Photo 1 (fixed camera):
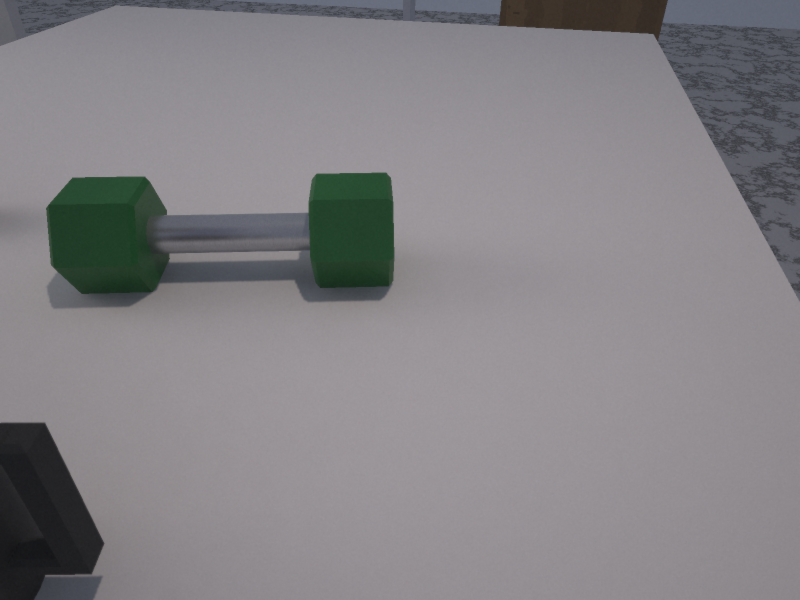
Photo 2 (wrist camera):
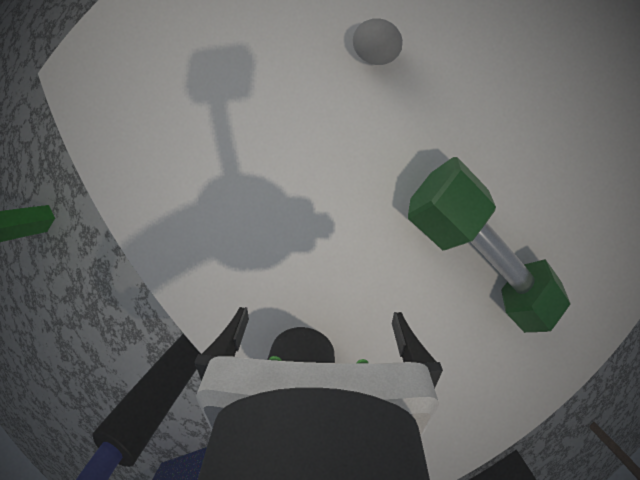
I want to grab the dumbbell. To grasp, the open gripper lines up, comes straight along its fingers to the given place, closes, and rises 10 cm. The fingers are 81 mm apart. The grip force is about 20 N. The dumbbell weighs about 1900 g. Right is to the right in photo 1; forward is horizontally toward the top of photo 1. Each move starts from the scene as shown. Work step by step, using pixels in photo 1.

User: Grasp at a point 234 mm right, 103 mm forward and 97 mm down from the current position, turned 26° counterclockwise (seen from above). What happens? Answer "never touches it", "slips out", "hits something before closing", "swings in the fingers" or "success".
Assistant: Open fingertips: (388, 289) and (439, 224)
Their height above the table: 29 mm
Way in: clear.
Between the pads: nothing. They close 6 mm to the side of it.
Answer: never touches it

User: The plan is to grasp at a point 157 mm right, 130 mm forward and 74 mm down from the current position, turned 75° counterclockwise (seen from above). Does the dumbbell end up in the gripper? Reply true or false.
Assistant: Open fingertips: (274, 174) and (314, 229)
Their height above the table: 52 mm
Way in: clear.
The fingers overlap it by 12 mm from their tips.
They only catch its edge, so the first finger pushes it aside.
Answer: false
